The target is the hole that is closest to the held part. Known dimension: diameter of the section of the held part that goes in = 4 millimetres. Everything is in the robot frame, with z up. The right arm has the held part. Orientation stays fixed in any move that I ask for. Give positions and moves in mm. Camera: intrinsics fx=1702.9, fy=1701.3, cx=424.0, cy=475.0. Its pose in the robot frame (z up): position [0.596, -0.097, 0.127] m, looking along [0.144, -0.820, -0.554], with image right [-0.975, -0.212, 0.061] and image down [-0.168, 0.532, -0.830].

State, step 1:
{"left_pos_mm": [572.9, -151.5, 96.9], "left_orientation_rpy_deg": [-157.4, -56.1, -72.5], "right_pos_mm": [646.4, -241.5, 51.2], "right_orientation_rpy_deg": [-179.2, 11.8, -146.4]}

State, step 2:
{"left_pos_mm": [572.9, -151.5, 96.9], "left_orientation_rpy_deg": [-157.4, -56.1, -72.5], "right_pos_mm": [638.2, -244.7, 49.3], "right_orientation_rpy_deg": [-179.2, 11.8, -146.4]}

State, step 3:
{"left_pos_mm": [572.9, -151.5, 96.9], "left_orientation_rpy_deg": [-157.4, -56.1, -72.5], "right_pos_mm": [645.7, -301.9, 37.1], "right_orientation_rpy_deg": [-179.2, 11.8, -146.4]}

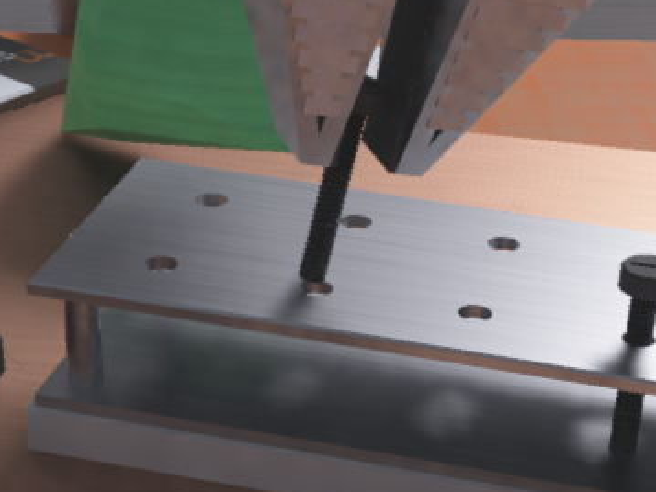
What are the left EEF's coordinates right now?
[572.9, -151.5, 96.9]

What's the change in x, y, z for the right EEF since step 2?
[7.5, -57.2, -12.2]

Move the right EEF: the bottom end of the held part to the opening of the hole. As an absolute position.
[644.5, -300.0, 36.6]

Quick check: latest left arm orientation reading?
[-157.4, -56.1, -72.5]
